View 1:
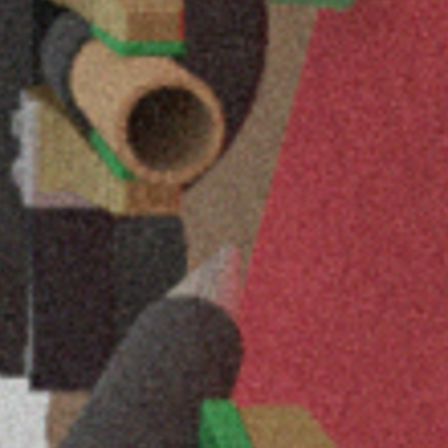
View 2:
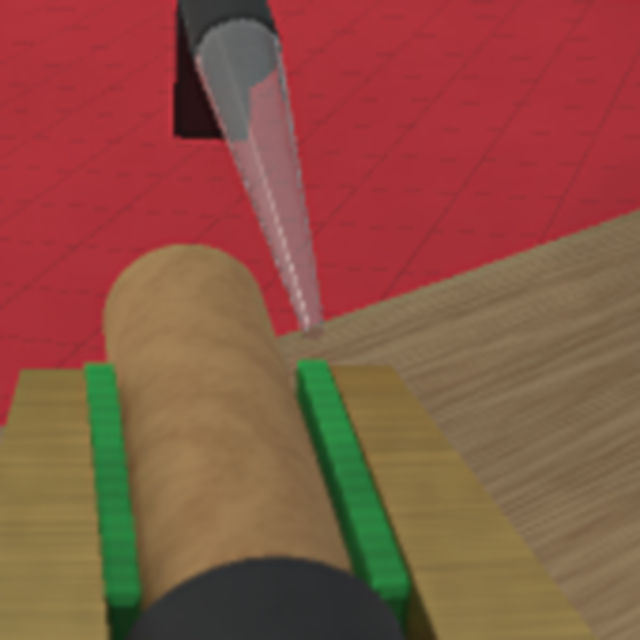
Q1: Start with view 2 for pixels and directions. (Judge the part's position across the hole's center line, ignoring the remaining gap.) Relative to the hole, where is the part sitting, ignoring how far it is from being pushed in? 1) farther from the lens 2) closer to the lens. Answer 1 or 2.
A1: 1
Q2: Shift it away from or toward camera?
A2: Toward
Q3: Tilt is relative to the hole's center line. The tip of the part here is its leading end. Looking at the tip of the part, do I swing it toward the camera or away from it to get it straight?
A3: Toward
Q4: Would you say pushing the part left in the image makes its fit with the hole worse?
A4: No
